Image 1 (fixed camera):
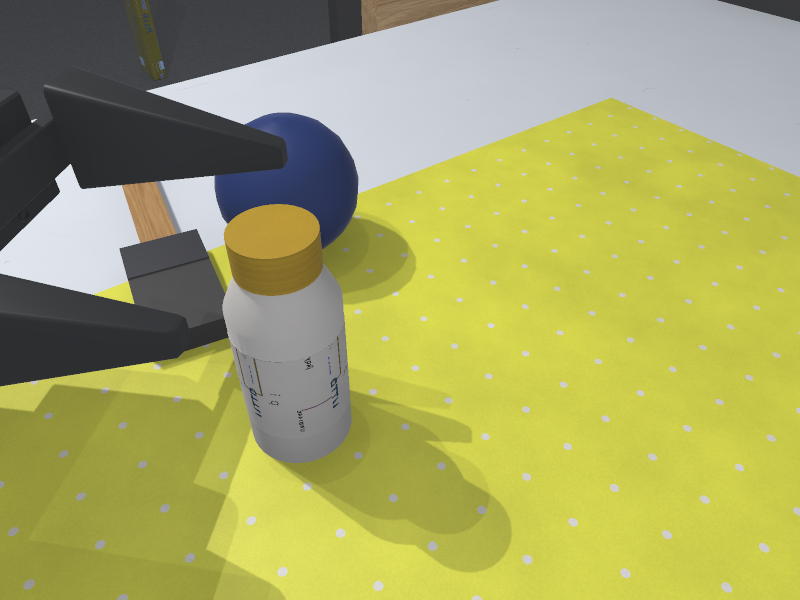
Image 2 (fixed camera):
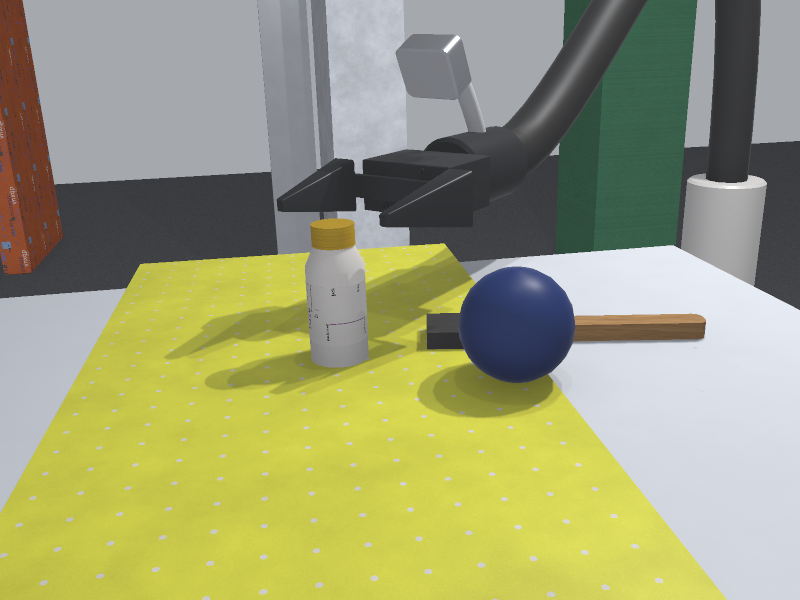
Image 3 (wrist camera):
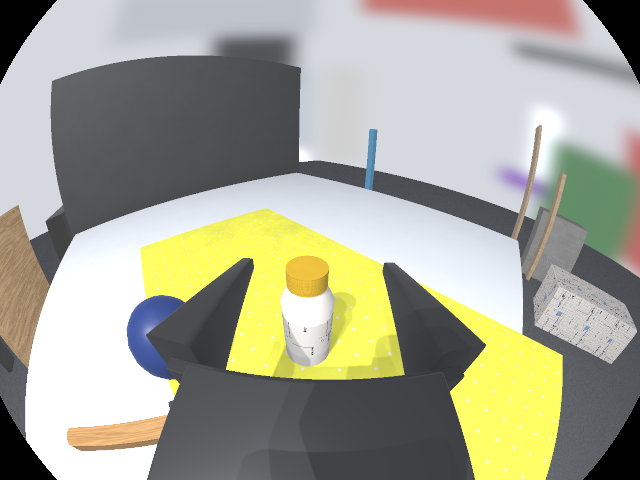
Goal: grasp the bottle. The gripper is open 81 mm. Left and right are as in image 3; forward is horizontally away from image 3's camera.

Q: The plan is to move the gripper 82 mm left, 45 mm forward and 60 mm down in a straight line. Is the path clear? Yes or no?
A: No
